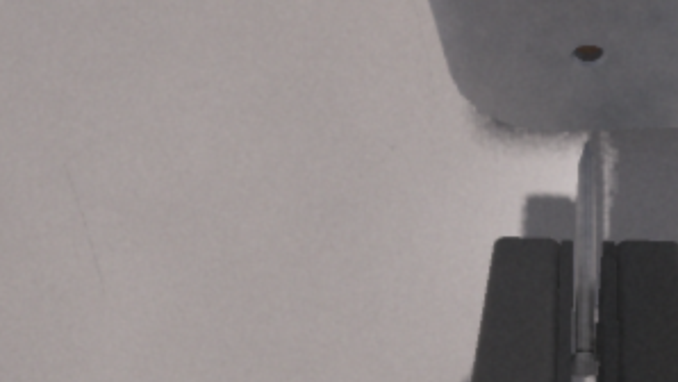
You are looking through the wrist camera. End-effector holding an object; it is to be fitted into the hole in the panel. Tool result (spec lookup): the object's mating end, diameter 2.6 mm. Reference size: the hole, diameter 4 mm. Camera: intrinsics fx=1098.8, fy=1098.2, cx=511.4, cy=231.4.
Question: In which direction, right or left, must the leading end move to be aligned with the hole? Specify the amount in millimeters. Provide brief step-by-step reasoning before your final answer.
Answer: Leading end at (587, 141), hole at (588, 56)
Gap along the axis ≈ 13.7 mm
Pushed straight in, it lands at (588, 61)
Its miss has a component of 0.3 px left
Scale that way ≈ 7.01 px/mm
Offset = 0.3 / 7.01 = 0.0 mm
Answer: 0.0 mm
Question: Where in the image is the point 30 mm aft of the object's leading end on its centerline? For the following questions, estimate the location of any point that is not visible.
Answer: (584, 343)
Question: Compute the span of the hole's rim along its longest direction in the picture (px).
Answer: 28 px
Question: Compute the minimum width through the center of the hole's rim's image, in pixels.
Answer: 17 px
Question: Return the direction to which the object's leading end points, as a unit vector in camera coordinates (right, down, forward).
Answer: [0.04, -0.88, 0.48]
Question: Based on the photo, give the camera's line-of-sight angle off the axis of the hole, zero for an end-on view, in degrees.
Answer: 52 deg
